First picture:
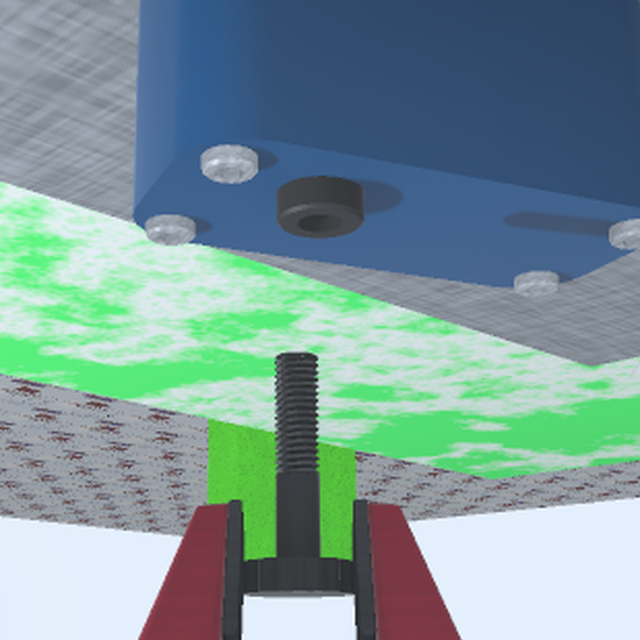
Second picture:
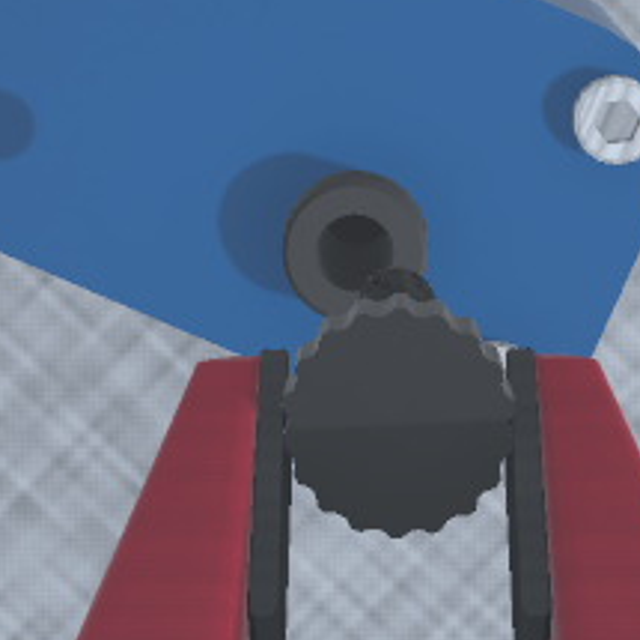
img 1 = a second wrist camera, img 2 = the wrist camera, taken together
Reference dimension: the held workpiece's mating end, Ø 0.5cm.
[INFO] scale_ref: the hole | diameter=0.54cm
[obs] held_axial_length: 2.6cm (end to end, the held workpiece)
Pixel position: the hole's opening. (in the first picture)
[320, 223]

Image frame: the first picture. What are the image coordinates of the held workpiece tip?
[296, 356]

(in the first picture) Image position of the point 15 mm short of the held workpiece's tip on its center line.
[297, 490]

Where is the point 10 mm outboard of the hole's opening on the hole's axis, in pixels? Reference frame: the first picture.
[321, 306]

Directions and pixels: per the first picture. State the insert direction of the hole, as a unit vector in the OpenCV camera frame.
[0.00, -0.96, 0.26]

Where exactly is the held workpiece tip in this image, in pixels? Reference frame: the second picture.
[397, 304]

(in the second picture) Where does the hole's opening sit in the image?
[354, 253]

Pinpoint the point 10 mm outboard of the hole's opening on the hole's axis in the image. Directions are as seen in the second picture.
[352, 285]

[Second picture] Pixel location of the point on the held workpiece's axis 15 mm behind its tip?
[397, 367]

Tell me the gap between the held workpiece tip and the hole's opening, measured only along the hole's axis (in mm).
15.9

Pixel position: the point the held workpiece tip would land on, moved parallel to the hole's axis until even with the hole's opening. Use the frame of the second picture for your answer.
[396, 251]

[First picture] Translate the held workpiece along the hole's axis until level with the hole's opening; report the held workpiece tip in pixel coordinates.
[295, 224]

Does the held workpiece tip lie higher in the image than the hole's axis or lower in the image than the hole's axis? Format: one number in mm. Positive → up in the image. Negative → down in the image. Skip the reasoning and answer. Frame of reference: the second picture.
0.1

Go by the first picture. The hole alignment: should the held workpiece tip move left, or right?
Right
